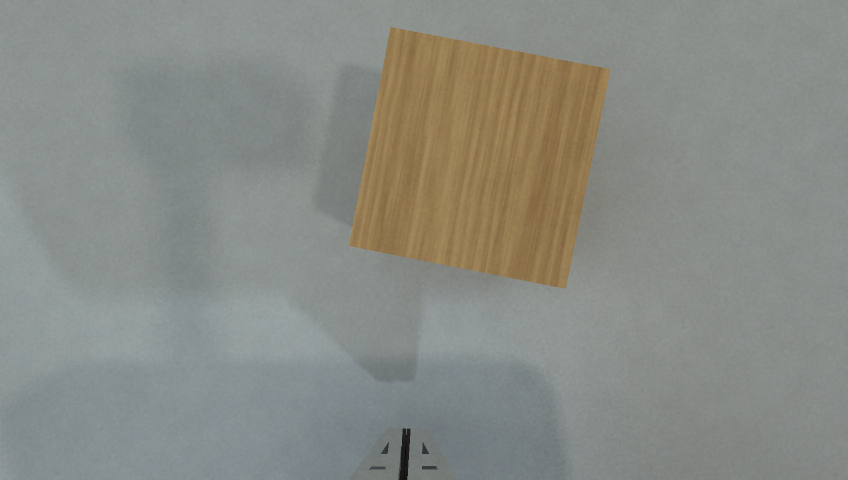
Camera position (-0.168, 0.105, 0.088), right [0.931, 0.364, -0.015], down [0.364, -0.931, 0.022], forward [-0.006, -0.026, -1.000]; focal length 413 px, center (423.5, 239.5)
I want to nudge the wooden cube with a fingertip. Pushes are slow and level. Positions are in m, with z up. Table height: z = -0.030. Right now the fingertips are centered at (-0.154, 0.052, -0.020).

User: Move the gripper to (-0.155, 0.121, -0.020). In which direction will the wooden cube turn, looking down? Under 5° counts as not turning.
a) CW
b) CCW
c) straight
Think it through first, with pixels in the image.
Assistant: The push goes from (407, 437) to (502, 189).
In the image, it goes mostly up.
The center of mass is at (468, 173). Projected to the push's height, it's at (464, 179).
The push's line passes right of the center of mass.
Pushing up, right of the center of mass, turns it counterclockwise.
Answer: b
